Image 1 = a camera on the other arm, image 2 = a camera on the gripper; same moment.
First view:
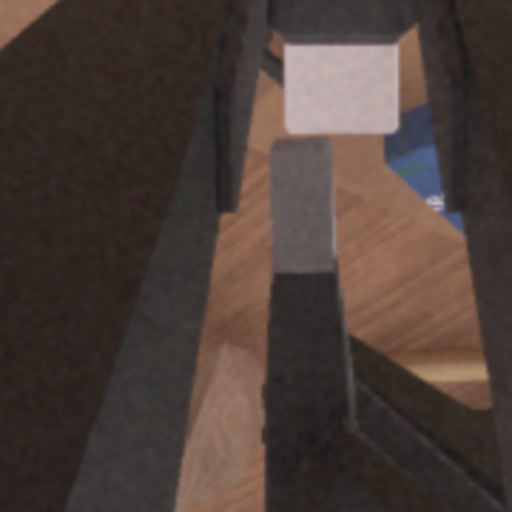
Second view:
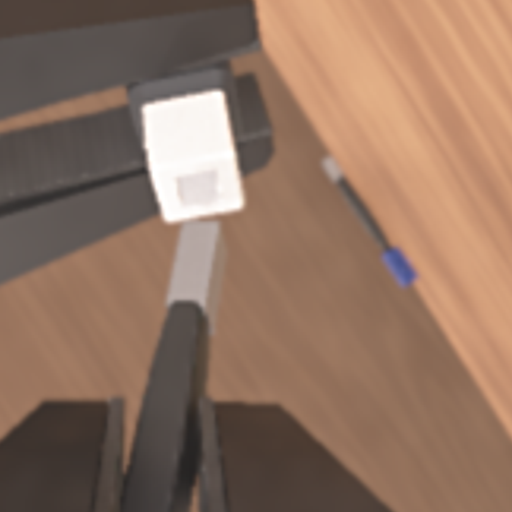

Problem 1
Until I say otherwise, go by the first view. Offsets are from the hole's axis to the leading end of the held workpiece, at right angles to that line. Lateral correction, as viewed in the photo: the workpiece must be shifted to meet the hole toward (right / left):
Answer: Right

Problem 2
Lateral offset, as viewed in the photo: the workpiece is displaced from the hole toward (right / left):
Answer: Left

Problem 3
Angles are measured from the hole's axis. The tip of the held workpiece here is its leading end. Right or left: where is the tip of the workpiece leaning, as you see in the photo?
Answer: left

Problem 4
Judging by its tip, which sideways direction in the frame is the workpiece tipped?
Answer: Left

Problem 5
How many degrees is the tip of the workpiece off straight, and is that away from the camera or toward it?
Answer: 16°, away from the camera

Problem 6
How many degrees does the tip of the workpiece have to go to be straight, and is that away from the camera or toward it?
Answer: 16°, toward the camera

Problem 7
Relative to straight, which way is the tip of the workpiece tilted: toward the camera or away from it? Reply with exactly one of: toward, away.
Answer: away
